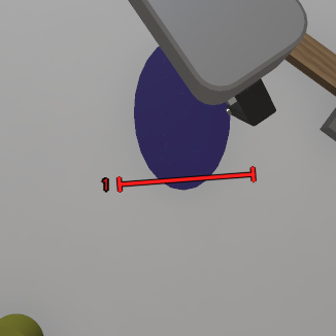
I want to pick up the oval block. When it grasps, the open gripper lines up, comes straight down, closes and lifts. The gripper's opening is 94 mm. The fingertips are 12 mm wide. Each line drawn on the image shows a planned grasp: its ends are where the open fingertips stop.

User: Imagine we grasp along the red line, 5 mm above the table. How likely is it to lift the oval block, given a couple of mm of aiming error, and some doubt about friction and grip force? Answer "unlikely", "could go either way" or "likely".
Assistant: unlikely
